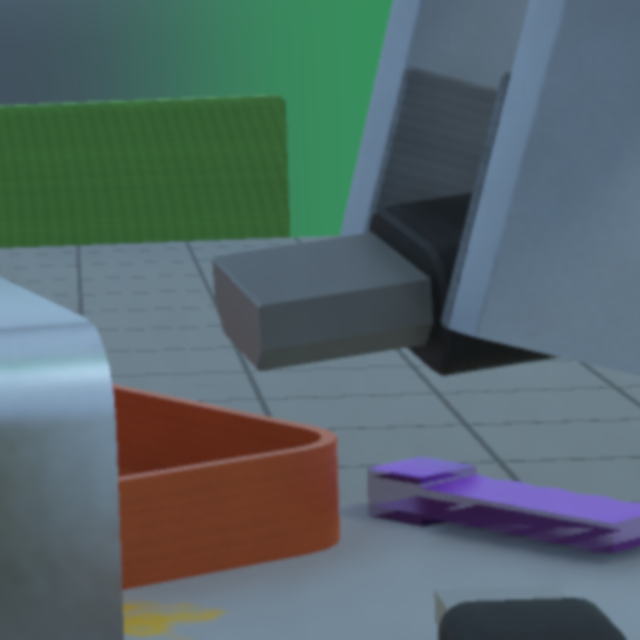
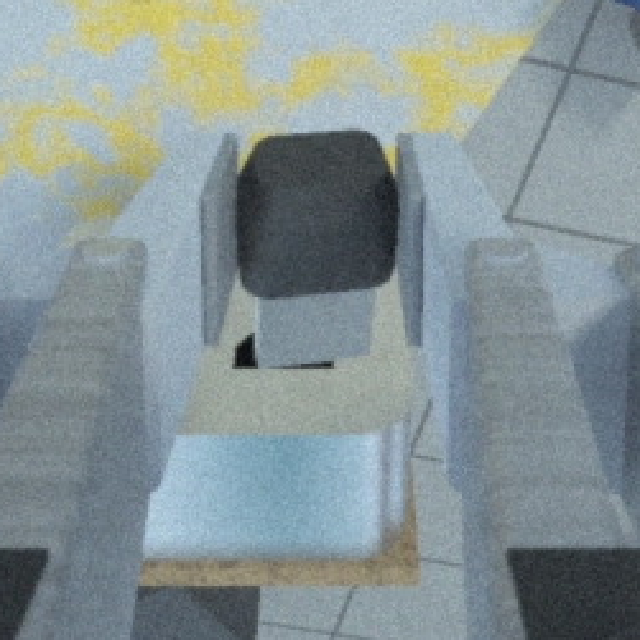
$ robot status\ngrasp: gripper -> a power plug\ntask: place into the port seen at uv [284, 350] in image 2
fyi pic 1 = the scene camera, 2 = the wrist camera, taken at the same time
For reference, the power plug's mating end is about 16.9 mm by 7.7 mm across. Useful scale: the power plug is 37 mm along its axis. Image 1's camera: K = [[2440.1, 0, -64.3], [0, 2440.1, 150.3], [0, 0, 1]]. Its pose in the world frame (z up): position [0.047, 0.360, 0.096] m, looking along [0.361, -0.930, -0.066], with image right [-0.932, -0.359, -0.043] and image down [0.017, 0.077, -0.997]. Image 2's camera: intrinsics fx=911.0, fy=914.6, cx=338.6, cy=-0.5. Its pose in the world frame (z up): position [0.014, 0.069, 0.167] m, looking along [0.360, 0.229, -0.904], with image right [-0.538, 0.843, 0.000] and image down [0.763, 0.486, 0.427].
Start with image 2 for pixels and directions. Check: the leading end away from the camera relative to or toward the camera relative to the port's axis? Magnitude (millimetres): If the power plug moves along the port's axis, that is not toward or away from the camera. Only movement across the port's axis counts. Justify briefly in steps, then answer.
Image 2: leading end at (310, 342), port at (284, 350)
Image 1: leading end at (237, 316), port at (59, 472)
Let g be the gap along the axis, d the offset away from image 2's camera, and s the offset to the right in image 2
s ≈ 4.3 mm
In image 2 it looks 0.9 mm out along the axis: 0.69 g + 0.72 d - 0.01 s = 0.9
In image 1 it looks 19.1 mm out along the axis: 0.97 g - 0.06 d + 0.23 s = 19.1
Solving: g = 17.7 mm, d = -15.7 mm
Final answer: 15.7 mm toward
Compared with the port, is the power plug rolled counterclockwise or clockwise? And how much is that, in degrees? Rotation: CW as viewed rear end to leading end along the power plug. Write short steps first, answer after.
Across its leading end, its midline runs from (255, 348) to (364, 336)
Matched to the port, that would run from (255, 340) to (365, 344)
So it's rolled about 10° counterclockwise
Final answer: 10 degrees counterclockwise
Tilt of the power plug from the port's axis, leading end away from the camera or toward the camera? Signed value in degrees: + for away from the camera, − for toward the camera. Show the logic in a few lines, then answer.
Leading end at (310, 342)
30 mm back along its center line: (318, 194)
If it were straight, that would be at (307, 181)
The difference has a component of 12.5 px toward the camera
At about 4.45 px/mm, that's 12.5 / 4.45 = 2.8 mm
Its rear end leans asin(2.8 / 30) = 5° that way, so its leading end points away from the camera
Final answer: 5
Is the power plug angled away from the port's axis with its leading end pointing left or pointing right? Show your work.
Leading end at (310, 342)
30 mm back along its center line: (318, 194)
If it were straight, that would be at (307, 181)
The difference has a component of 9.9 px right
At about 7.24 px/mm, that's 9.9 / 7.24 = 1.4 mm
Its rear end leans asin(1.4 / 30) = 3° that way, so its leading end points left
Final answer: left
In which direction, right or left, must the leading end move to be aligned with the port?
left
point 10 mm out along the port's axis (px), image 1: (154, 464)
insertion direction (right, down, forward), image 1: [-0.98, 0.06, -0.20]
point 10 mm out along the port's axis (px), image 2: (282, 307)
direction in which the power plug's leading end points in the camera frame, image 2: [-0.05, 0.86, 0.51]
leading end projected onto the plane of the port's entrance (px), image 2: (311, 424)
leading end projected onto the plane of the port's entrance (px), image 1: (67, 329)
